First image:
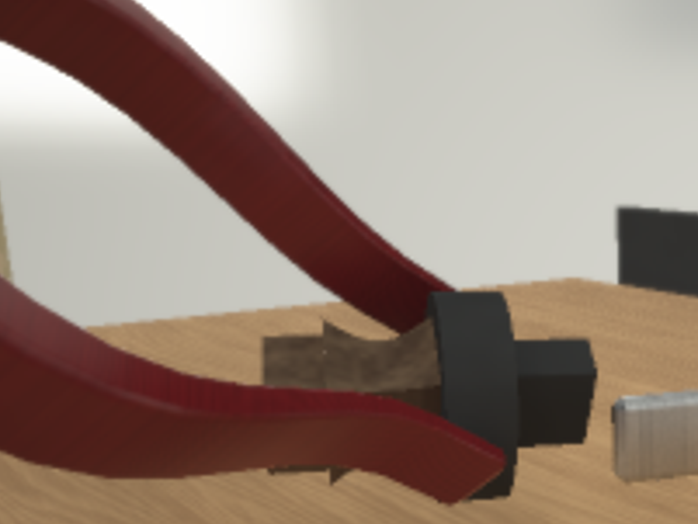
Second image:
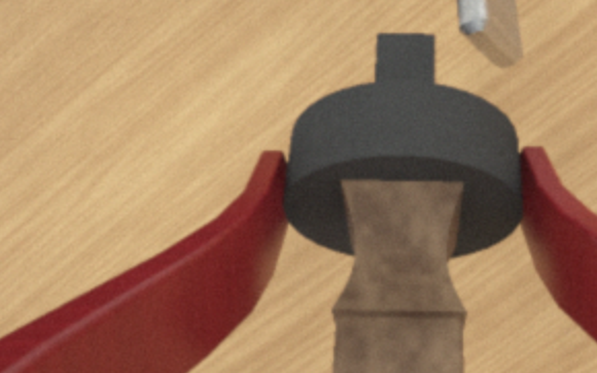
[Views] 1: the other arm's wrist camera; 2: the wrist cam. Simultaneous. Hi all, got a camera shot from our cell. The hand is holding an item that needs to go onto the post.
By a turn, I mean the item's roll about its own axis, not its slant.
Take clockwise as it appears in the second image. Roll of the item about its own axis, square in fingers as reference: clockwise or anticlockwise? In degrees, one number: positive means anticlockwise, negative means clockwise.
0
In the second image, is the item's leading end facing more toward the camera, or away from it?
Away
